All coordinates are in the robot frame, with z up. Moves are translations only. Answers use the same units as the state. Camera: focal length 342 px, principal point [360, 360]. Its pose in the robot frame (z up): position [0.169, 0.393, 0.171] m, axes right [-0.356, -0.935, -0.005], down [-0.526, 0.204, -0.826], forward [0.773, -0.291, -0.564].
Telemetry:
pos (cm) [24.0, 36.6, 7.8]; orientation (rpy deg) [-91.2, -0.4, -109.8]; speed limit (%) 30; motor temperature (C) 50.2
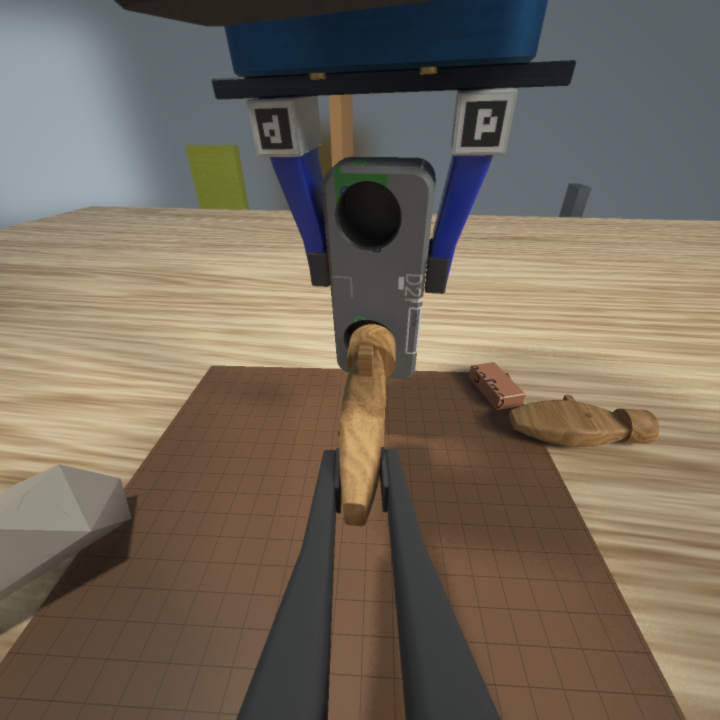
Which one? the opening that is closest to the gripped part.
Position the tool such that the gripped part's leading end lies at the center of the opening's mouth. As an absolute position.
[25.0, 36.4, 7.3]

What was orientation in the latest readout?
[-91.2, -0.4, -109.8]
